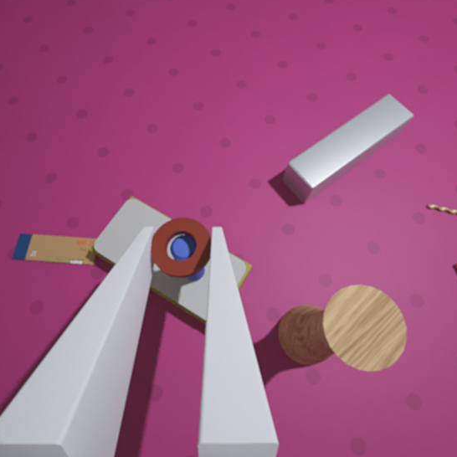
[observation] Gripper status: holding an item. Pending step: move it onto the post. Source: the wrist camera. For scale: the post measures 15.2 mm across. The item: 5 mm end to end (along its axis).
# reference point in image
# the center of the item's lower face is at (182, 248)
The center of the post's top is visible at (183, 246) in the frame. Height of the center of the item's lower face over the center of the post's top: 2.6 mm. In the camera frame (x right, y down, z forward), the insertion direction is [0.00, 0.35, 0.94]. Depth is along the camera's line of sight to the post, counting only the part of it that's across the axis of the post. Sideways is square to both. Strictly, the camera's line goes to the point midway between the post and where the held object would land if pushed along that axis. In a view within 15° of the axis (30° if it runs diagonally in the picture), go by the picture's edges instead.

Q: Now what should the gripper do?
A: Swing the item's back end 3° to the near side, pivoting on its leading end. Shift the item 1 mm right and 2 mm to the far side. Then slide it straight on.
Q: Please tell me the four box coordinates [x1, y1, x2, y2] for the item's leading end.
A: [152, 221, 212, 277]
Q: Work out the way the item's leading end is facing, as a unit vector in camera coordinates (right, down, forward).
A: [0.03, 0.39, 0.92]
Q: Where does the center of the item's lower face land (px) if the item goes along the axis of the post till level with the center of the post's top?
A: (183, 250)
